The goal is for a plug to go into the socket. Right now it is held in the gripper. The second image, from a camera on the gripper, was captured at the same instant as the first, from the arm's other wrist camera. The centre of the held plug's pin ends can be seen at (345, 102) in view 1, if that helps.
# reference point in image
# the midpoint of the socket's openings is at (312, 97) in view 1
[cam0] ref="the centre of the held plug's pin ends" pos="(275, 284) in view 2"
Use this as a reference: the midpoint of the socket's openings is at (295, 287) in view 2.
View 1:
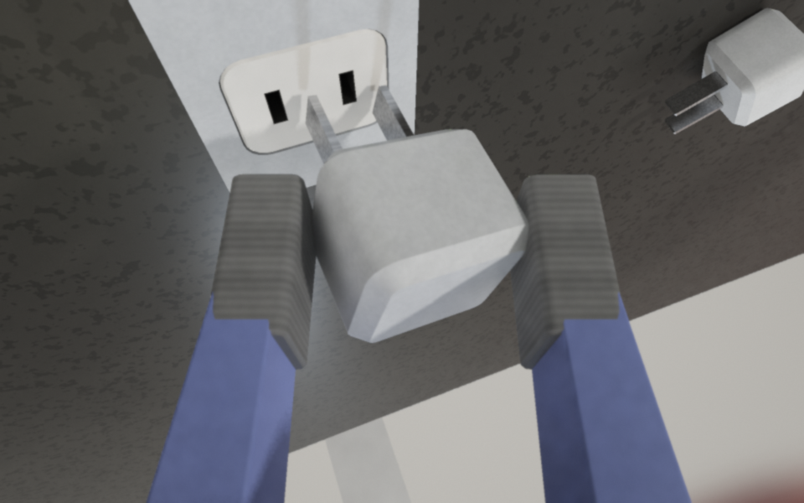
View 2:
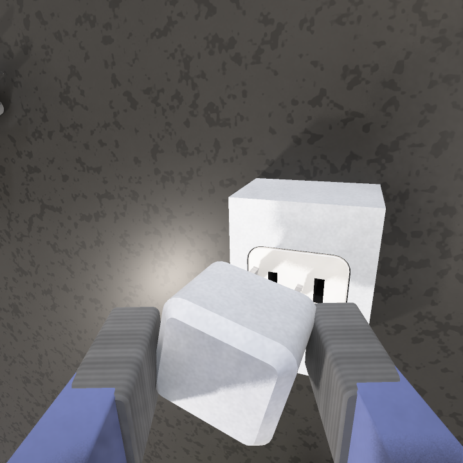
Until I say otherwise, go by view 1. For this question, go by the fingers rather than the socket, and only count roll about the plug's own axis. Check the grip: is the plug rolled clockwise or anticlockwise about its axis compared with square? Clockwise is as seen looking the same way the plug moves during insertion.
clockwise
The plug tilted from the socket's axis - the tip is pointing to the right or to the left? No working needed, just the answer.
left
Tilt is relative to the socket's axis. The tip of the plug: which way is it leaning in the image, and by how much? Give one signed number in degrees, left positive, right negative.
3.2°
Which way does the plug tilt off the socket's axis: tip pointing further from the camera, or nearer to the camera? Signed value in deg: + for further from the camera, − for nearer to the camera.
-2.6
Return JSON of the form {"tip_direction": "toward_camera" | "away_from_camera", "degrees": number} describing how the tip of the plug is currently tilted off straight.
{"tip_direction": "toward_camera", "degrees": 2.6}
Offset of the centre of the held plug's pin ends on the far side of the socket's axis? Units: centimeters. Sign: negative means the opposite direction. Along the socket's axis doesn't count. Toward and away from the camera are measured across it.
+0.18
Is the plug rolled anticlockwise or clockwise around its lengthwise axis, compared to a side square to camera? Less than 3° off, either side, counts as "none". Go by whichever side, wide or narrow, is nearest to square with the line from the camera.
clockwise
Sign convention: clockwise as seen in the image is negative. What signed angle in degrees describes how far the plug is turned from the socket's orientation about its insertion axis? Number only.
-13.2
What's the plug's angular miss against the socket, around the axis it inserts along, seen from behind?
13.2 degrees clockwise
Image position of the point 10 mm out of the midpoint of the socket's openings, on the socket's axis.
(329, 141)
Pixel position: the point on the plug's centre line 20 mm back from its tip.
(390, 193)
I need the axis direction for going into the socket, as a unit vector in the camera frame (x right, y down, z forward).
[-0.35, -0.83, 0.43]
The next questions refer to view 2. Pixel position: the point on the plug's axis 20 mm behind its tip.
(249, 323)
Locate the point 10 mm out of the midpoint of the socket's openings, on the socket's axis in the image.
(288, 306)
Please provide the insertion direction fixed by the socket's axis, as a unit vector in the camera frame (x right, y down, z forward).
[0.34, -0.33, 0.88]
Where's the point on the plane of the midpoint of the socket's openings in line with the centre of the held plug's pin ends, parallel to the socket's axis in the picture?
(277, 281)
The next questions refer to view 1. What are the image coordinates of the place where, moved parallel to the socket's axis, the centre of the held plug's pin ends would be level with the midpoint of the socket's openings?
(341, 94)
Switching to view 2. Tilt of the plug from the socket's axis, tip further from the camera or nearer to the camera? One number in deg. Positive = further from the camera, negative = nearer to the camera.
+0.9
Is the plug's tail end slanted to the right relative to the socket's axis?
no
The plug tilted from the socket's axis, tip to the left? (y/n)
no
